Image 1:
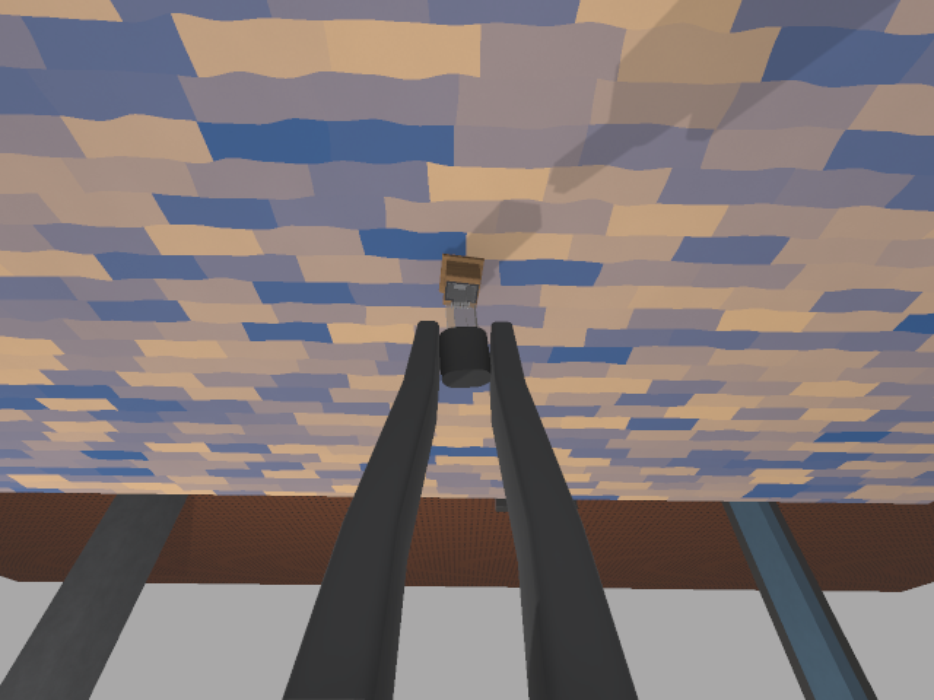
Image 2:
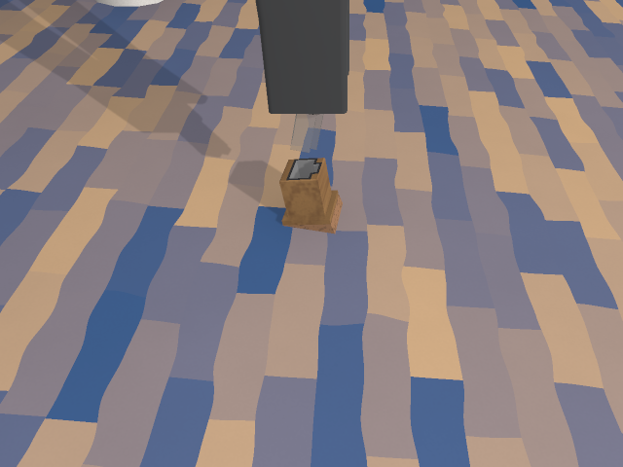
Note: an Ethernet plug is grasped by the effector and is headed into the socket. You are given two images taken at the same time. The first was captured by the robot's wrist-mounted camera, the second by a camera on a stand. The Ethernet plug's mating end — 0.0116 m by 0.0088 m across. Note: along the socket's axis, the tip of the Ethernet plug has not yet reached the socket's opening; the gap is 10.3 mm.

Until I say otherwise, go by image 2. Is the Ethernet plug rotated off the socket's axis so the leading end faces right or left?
Left

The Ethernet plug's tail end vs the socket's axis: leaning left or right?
Right

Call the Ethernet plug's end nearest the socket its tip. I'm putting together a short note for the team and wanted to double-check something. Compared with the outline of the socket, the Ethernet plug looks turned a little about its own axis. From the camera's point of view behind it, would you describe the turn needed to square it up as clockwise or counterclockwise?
Clockwise

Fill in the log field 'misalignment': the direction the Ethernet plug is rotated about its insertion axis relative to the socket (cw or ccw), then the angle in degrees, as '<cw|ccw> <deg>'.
ccw 6.9

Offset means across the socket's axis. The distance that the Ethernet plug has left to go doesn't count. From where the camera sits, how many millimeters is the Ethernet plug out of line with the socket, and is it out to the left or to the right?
1.4 mm, to the right

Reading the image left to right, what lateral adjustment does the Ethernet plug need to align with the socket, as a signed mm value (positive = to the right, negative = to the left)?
-1.4 mm

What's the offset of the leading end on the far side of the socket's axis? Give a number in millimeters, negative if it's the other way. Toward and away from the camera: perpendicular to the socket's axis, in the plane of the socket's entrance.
-0.9

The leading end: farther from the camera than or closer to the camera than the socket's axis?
Closer
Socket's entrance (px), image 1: [461, 292]
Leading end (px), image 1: [460, 307]
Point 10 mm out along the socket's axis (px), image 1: [461, 303]
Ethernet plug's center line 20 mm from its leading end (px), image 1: [463, 346]
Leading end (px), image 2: [301, 143]
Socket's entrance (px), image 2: [302, 168]
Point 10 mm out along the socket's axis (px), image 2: [297, 144]
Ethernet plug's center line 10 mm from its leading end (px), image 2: [306, 117]
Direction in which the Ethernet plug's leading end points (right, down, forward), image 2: [-0.18, 0.79, 0.58]
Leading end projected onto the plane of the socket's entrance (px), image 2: [306, 169]
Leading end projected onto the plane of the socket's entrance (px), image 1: [459, 295]

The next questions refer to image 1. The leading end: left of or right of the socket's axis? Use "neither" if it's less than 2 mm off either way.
neither

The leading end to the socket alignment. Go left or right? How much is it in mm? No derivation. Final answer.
0.7 mm right
